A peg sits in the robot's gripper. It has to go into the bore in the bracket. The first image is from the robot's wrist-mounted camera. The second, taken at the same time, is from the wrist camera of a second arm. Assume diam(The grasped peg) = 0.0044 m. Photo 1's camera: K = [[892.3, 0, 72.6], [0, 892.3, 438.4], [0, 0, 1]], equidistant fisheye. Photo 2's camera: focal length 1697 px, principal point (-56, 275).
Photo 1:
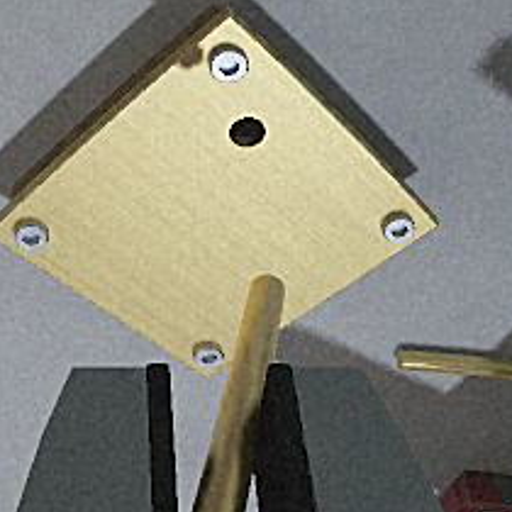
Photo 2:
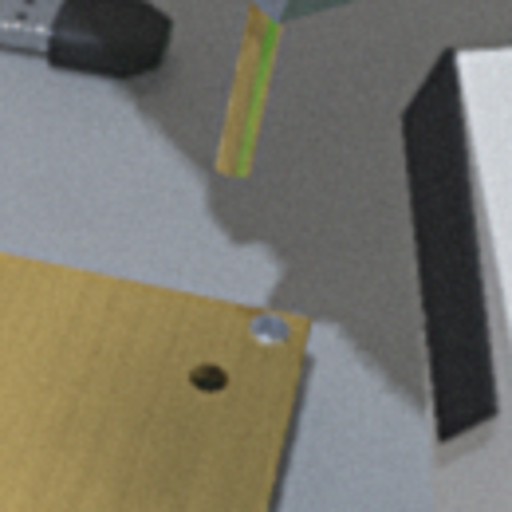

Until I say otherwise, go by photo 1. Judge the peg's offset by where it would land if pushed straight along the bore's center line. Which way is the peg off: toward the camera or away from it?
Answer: Toward the camera, 1 mm.

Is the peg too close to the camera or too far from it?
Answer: Too close

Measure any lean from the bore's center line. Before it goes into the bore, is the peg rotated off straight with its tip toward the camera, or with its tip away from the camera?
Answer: It's rotated with its tip away from the camera.

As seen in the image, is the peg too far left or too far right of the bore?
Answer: Too far left

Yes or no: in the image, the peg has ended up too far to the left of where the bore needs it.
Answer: Yes

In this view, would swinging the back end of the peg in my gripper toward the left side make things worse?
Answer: Yes
